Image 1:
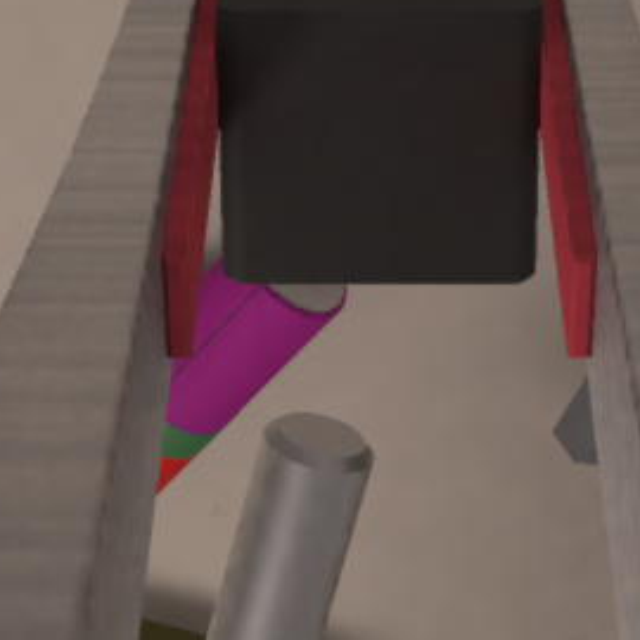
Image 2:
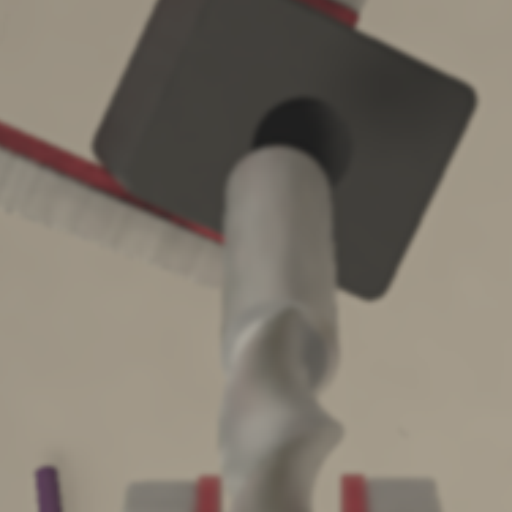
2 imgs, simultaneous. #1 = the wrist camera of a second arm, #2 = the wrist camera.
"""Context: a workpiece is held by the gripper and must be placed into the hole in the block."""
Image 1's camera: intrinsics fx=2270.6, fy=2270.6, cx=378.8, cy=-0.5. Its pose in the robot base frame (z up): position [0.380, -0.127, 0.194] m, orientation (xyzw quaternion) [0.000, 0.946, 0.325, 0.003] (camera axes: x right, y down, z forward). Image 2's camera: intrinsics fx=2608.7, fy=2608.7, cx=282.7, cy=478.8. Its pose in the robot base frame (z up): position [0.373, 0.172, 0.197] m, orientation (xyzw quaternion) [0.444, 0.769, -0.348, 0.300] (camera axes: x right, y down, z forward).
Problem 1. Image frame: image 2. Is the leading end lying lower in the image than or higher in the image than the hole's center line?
Lower

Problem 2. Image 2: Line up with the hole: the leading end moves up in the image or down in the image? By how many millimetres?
1.0 mm up

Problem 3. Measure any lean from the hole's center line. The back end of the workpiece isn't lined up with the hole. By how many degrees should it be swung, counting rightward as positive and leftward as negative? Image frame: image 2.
+12°

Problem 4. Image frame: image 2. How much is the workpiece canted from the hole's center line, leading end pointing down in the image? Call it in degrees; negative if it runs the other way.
-11

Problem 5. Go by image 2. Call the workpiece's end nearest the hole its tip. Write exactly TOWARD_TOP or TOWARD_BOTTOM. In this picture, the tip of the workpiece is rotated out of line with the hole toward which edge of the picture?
TOWARD_TOP

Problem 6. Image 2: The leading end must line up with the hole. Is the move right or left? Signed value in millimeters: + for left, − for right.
-5.7
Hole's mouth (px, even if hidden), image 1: [369, 203]
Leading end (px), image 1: [321, 434]
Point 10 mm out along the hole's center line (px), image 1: [369, 328]
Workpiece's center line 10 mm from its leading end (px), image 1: [287, 557]
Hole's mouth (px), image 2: [302, 148]
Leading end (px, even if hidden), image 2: [277, 193]
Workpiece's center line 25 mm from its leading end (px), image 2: [279, 316]
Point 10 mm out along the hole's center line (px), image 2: [329, 166]
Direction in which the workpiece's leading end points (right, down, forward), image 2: [-0.01, -0.45, 0.89]
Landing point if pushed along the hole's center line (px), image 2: [237, 162]
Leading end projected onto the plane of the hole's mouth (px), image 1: [319, 232]
